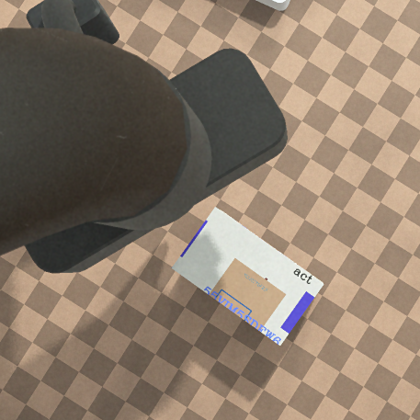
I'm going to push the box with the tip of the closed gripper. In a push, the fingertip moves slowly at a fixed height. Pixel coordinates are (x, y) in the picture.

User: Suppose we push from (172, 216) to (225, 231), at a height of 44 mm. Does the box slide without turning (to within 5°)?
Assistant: No.
